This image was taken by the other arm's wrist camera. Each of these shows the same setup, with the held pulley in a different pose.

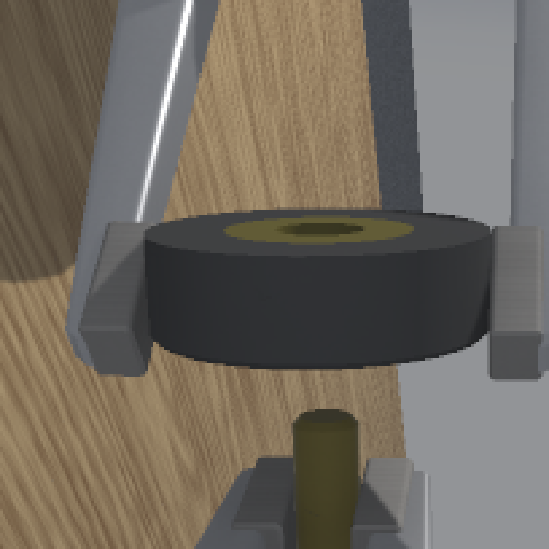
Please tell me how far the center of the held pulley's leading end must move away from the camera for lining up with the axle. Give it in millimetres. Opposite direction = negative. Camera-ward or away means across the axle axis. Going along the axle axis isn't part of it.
0
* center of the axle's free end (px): [325, 415]
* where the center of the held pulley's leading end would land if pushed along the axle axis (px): [325, 415]

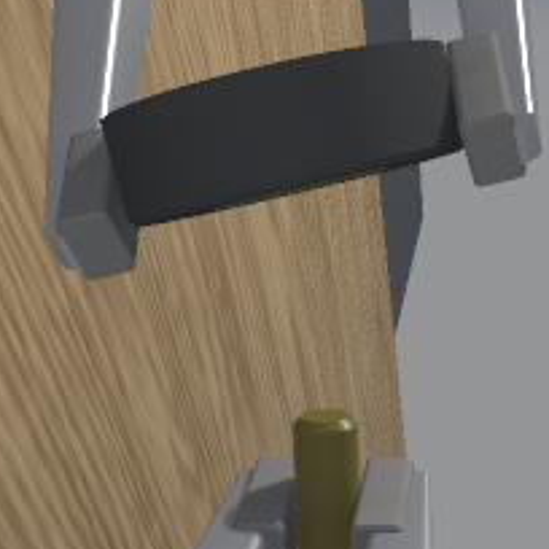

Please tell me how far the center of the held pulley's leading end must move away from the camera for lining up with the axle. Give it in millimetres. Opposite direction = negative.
-1
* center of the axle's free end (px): [325, 415]
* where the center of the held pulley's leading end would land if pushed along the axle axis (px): [308, 413]

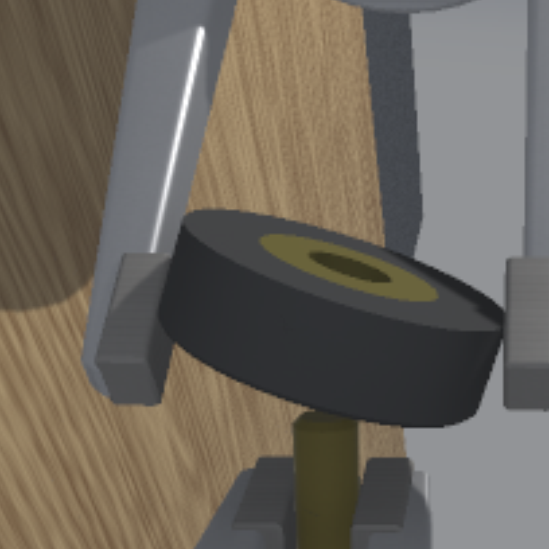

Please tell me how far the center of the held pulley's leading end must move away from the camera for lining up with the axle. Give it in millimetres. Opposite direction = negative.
-2
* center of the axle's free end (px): [325, 415]
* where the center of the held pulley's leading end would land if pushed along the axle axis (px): [322, 411]

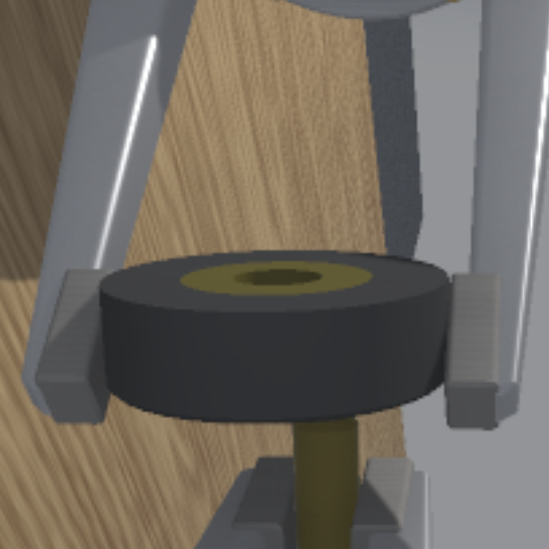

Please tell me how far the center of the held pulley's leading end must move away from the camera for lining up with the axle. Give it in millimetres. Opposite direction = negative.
1
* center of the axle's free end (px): [325, 415]
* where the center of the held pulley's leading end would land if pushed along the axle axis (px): [283, 418]

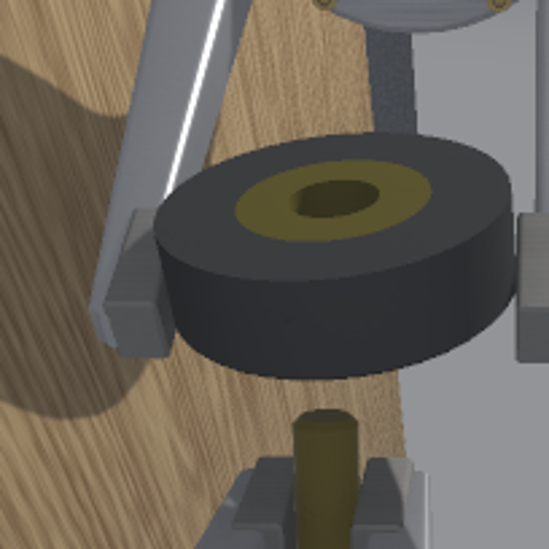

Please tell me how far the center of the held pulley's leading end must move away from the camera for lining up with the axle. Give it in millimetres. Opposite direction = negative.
2
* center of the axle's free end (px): [325, 415]
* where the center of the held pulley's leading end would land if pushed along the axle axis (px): [350, 419]
